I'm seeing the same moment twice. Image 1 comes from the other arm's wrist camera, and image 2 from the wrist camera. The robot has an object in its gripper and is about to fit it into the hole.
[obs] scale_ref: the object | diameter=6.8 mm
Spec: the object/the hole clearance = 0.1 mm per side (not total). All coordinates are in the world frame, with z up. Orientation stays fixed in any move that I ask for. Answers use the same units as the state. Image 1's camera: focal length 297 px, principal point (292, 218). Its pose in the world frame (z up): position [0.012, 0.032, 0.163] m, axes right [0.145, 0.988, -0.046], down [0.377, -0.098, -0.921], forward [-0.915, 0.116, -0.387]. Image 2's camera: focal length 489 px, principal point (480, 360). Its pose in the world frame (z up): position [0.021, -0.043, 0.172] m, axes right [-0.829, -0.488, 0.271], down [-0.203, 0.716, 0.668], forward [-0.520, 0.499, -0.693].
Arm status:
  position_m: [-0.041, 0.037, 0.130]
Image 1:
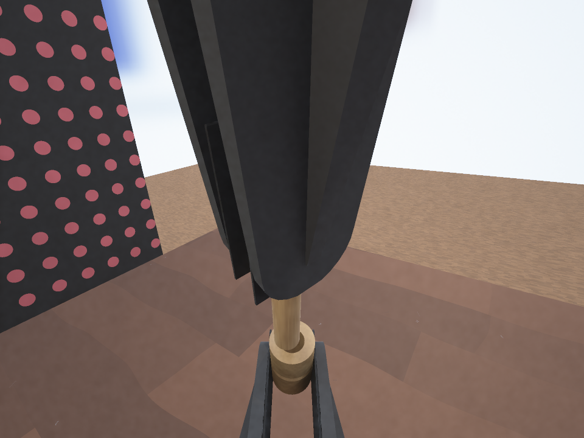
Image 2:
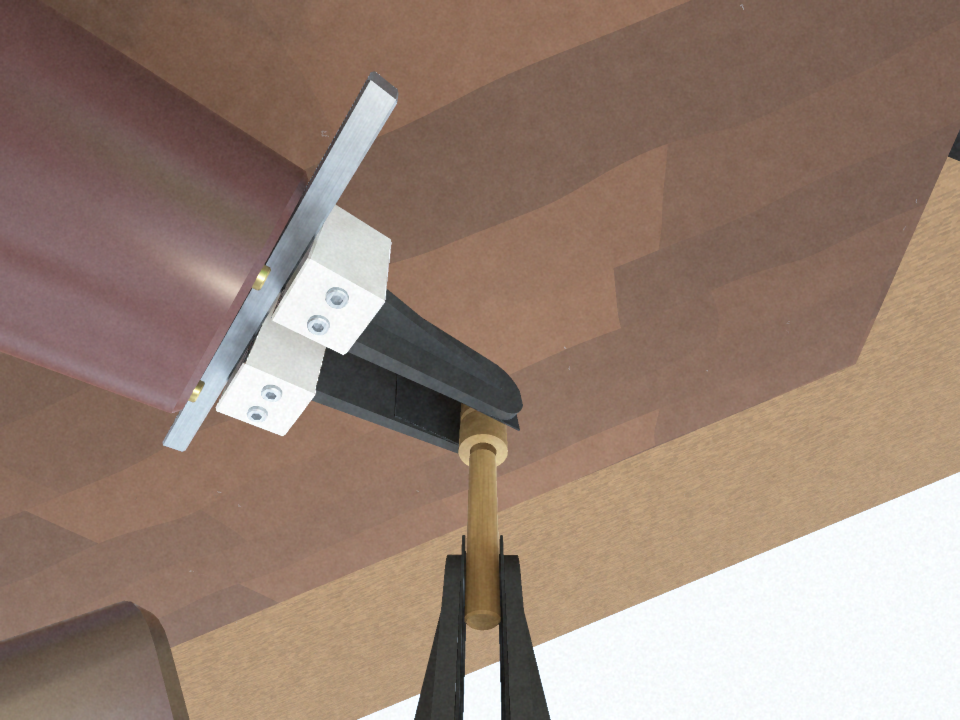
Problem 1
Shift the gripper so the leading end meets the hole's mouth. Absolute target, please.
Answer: [-0.043, 0.039, 0.127]

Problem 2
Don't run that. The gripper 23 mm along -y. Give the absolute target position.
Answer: [-0.041, 0.014, 0.130]
